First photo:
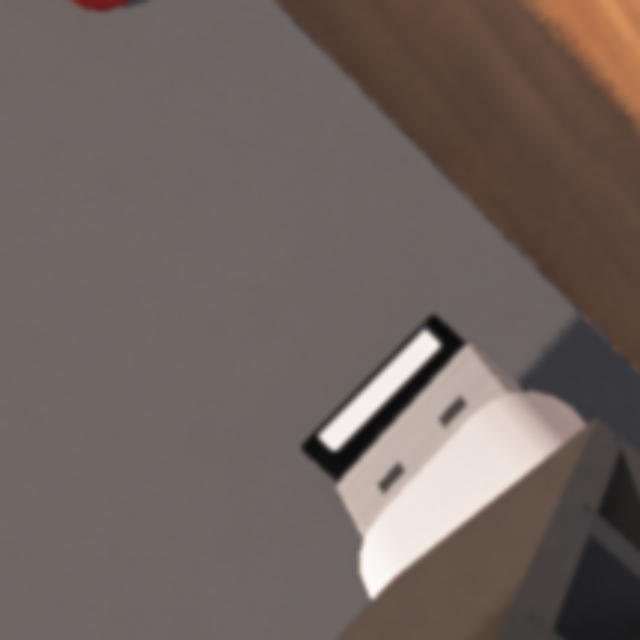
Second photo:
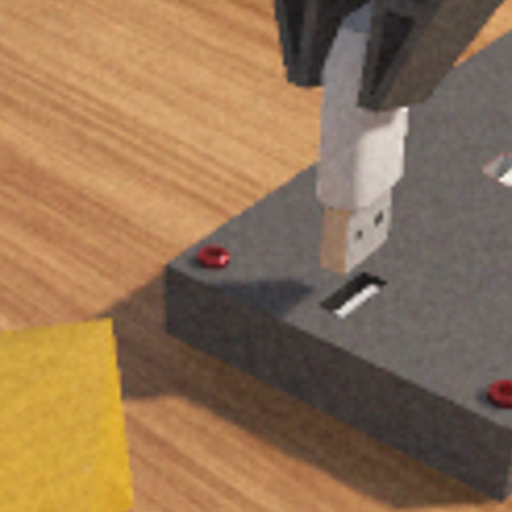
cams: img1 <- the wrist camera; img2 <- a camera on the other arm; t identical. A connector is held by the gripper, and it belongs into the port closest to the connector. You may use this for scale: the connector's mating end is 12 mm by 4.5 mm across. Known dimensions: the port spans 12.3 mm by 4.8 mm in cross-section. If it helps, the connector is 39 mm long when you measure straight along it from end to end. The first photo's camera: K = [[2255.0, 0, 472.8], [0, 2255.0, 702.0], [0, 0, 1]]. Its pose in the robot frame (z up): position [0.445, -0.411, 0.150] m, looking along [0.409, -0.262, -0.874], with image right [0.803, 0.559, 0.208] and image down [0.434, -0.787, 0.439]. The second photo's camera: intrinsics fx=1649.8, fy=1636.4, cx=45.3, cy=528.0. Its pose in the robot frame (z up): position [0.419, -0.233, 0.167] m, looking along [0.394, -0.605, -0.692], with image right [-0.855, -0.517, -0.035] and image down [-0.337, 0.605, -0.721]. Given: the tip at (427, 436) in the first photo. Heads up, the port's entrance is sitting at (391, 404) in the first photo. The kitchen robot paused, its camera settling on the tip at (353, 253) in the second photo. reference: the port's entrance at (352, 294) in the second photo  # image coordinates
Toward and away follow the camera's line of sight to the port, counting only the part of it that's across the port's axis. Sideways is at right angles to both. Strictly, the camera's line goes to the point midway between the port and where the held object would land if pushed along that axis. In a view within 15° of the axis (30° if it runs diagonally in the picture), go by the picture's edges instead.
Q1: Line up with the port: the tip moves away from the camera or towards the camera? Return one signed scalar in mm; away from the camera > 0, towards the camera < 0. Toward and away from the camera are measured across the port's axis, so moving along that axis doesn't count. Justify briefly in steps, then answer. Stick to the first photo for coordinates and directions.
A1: The first photo: tip at (427, 436), port at (391, 404)
The second photo: tip at (353, 253), port at (352, 294)
Let g be the gap along the axis, d the offset away from the first photo's camera, and s the offset to the right in the first photo
s ≈ 1.0 mm
In the first photo it looks 2.7 mm out along the axis: 0.37 g + 0.93 d - 0.01 s = 2.7
In the second photo it looks 6.2 mm out along the axis: 0.82 g + 0.43 d - 0.39 s = 6.2
Solving: g = 8.2 mm, d = -0.4 mm
Final answer: +0.4
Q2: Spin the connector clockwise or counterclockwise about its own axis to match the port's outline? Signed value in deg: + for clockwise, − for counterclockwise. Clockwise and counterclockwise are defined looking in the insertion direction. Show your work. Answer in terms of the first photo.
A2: Across its tip, its midline runs from (360, 507) to (494, 363)
Matched to the port, that would run from (358, 505) to (496, 365)
So it's rolled about 2° counterclockwise
Final answer: +2
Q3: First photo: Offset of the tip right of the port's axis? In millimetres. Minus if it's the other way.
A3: +1.0
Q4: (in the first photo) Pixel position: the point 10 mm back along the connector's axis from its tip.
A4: (466, 493)
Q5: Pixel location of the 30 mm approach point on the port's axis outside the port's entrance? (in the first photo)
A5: (492, 589)
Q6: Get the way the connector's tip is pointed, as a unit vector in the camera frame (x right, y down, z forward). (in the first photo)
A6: [-0.24, -0.43, 0.87]
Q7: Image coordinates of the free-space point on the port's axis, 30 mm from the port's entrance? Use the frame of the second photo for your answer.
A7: (372, 124)
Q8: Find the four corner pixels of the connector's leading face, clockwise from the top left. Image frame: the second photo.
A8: (319, 266), (363, 230), (388, 240), (344, 277)
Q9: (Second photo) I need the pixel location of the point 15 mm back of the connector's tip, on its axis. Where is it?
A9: (360, 168)
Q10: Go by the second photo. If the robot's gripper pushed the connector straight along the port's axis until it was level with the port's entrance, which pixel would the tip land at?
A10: (348, 297)
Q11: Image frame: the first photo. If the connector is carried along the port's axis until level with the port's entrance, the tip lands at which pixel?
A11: (402, 393)
